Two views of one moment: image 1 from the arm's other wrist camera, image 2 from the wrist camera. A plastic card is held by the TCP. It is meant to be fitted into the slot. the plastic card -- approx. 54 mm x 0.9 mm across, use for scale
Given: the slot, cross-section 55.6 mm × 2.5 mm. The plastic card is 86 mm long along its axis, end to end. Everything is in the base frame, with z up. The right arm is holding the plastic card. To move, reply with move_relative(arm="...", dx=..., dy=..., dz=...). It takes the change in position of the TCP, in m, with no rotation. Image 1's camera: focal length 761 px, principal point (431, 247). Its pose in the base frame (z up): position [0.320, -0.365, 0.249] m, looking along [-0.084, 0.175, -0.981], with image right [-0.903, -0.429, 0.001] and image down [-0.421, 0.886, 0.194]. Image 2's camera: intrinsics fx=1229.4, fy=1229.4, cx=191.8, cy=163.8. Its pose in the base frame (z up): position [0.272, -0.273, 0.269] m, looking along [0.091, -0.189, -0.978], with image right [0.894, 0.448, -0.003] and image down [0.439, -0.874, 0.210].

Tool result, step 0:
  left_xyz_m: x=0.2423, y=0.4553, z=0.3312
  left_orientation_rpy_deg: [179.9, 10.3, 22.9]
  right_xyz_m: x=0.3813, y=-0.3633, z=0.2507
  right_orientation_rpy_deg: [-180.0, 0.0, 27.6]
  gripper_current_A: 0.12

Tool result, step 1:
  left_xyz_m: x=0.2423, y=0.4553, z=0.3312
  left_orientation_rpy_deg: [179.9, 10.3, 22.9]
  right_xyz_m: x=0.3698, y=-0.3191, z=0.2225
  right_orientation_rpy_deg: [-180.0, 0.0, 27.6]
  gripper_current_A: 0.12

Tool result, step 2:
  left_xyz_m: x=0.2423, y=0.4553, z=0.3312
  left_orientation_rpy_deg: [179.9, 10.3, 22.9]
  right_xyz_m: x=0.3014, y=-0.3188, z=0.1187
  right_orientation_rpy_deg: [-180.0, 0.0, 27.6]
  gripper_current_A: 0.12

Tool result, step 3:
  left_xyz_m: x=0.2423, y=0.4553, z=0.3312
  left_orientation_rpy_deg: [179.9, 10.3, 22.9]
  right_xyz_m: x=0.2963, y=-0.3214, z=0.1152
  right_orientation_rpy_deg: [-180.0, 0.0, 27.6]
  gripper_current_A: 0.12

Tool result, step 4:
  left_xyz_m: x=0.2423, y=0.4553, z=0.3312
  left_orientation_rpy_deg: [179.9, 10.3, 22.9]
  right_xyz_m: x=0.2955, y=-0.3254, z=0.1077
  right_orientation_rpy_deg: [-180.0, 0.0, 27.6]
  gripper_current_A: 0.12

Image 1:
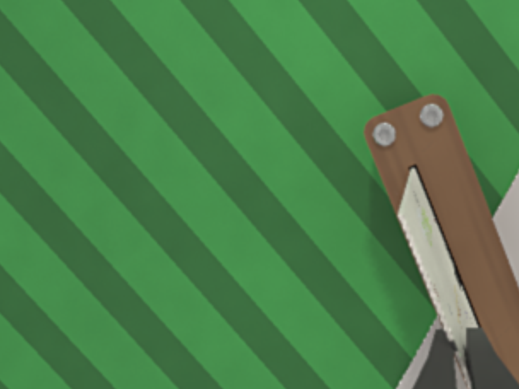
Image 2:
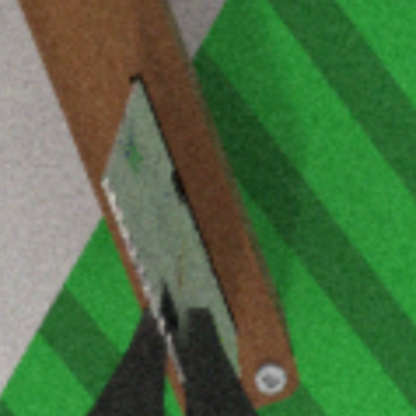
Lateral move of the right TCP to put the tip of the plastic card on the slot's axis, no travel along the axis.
move_relative(arm="right", dx=-0.0001, dy=0.0000, dz=0.0000)

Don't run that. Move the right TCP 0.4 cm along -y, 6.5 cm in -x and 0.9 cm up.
move_relative(arm="right", dx=-0.0650, dy=-0.0040, dz=0.0090)

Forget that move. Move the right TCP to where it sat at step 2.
move_relative(arm="right", dx=0.0059, dy=0.0066, dz=0.0110)

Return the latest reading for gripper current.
0.12 A
